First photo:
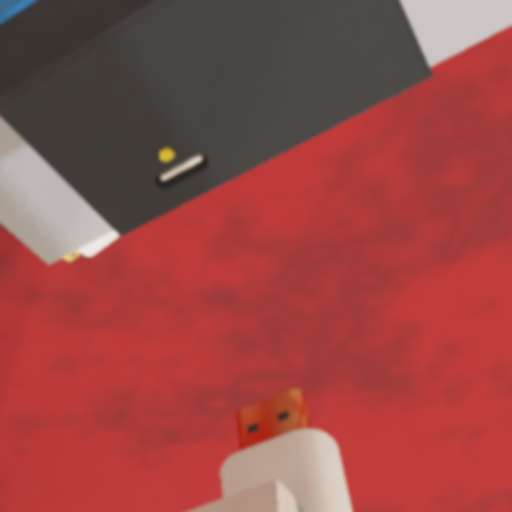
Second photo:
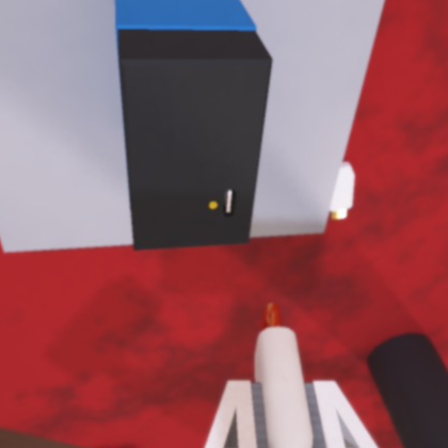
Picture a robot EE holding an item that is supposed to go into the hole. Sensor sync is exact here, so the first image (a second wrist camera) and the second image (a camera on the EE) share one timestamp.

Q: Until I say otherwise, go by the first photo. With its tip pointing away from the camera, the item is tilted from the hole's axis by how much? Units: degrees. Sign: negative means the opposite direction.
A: 6.9
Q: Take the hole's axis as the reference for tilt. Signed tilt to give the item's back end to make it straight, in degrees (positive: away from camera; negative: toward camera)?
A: +6.9°
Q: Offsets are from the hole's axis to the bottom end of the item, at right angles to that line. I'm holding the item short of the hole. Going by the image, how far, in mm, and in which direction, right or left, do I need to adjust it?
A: 5 mm, left
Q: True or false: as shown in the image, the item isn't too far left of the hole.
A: True
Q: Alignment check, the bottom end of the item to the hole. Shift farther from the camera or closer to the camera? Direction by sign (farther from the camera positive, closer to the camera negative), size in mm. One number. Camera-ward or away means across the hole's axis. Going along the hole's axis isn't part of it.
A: 2
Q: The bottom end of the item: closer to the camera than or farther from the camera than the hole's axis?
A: Closer
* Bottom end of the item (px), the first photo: (269, 404)
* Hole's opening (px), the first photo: (181, 172)
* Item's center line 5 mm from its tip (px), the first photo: (275, 440)
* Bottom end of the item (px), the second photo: (269, 316)
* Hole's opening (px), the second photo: (229, 203)
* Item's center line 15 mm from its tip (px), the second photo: (278, 387)
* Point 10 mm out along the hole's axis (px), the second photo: (236, 228)
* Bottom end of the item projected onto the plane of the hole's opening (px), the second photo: (230, 185)
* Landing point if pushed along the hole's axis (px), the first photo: (214, 153)
